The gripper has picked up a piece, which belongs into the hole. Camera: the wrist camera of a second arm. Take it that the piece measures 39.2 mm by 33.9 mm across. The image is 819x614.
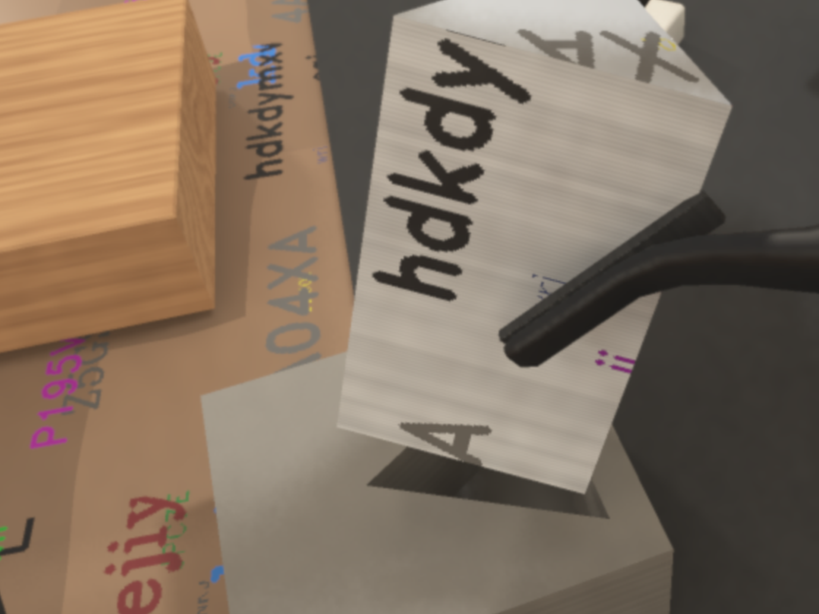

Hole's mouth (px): (500, 441)
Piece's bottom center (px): (475, 407)
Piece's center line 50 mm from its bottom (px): (541, 153)
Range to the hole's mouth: 17.6 cm
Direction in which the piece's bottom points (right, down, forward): [-0.20, 0.78, 0.59]

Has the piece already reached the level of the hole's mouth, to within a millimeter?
No
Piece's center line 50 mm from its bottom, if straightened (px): (434, 174)
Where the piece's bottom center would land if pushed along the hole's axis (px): (482, 446)

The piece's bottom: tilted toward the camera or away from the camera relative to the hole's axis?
Toward

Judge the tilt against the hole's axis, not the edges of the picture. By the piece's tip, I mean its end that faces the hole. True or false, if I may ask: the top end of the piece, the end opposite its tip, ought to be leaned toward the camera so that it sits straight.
True

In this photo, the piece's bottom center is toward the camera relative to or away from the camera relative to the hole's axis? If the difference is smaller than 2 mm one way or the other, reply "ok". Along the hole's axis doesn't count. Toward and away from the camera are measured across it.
ok

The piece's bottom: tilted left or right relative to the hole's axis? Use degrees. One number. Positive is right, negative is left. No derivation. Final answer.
-17

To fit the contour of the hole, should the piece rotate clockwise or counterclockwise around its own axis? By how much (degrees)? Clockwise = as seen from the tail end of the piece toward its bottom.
Clockwise, 1 deg
